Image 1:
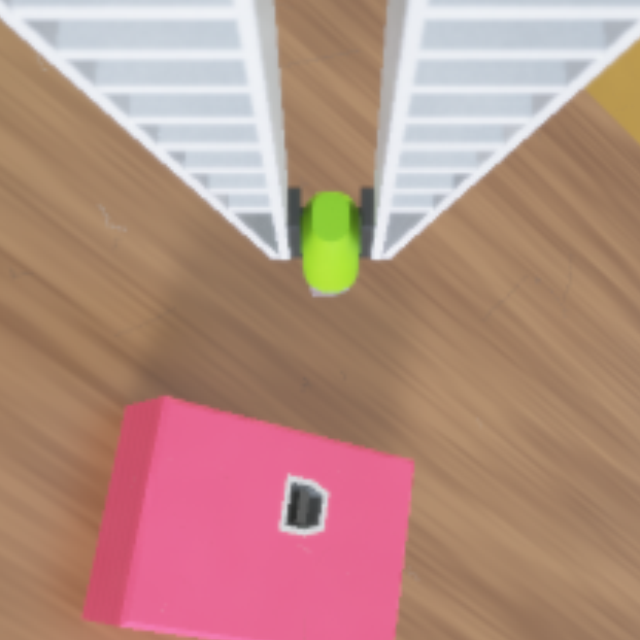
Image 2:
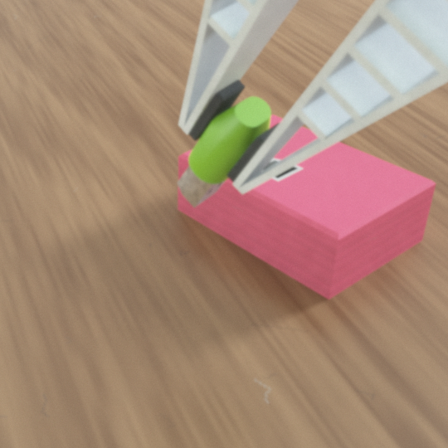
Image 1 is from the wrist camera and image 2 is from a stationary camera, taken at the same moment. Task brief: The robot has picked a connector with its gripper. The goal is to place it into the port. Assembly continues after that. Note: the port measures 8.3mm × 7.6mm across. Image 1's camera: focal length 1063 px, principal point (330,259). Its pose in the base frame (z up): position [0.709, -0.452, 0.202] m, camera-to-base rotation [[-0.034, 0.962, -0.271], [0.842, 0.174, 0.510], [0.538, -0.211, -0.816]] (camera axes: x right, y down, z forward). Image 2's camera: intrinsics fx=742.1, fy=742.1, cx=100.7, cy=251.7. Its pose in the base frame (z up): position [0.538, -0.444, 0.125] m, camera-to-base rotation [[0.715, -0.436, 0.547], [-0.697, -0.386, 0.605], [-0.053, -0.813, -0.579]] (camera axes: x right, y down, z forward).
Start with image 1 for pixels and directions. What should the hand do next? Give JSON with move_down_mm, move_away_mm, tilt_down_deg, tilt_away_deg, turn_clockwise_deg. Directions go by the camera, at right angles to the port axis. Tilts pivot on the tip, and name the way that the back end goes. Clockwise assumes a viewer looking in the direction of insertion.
{"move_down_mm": 42.4, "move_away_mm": -7.2, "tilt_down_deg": 13, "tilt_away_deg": 31, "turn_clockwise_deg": 8}
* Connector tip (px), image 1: (330,276)
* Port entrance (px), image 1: (304,507)
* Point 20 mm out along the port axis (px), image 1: (362,504)
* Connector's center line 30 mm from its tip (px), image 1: (330,218)
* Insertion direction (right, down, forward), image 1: [-0.54, 0.21, 0.82]
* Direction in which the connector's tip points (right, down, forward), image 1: [0.00, 0.34, 0.94]
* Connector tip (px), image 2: (194,189)
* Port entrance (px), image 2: (277,168)
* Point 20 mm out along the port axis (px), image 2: (283,103)
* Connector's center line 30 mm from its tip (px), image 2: (252,112)
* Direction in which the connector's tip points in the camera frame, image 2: [-0.28, 0.44, 0.85]
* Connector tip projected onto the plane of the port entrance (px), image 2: (193,239)
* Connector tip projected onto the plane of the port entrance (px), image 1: (292,290)
